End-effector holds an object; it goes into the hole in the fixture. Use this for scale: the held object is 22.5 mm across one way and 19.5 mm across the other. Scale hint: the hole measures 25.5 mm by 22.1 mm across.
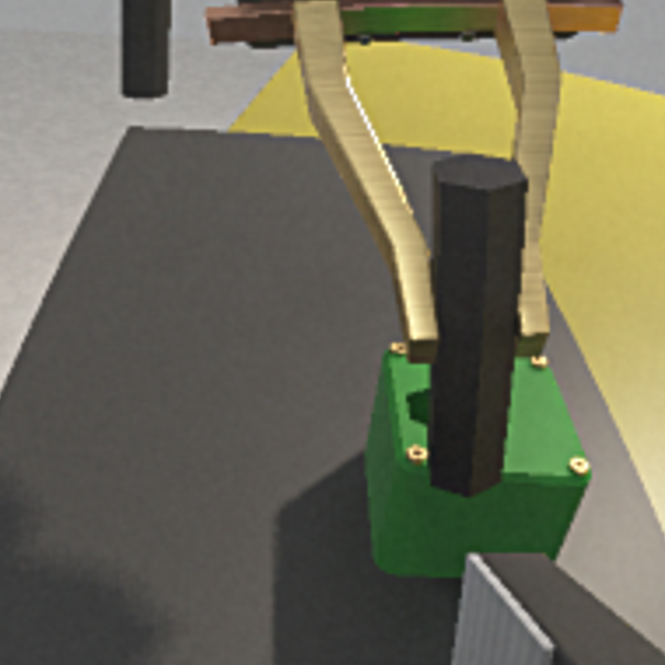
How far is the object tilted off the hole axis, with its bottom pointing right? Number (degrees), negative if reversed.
9

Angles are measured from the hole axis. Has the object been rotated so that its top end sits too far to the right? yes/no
no

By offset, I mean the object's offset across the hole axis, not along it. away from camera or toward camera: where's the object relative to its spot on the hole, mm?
toward camera, 32.2 mm

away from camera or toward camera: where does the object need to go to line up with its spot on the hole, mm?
away from camera, 32.2 mm

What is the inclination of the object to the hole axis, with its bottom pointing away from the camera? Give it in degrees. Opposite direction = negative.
3
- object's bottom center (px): (463, 470)
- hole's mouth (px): (442, 409)
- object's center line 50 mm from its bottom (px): (473, 314)
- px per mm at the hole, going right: 3.2
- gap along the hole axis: 4.8 mm
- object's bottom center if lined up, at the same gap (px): (445, 396)
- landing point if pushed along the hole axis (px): (459, 483)
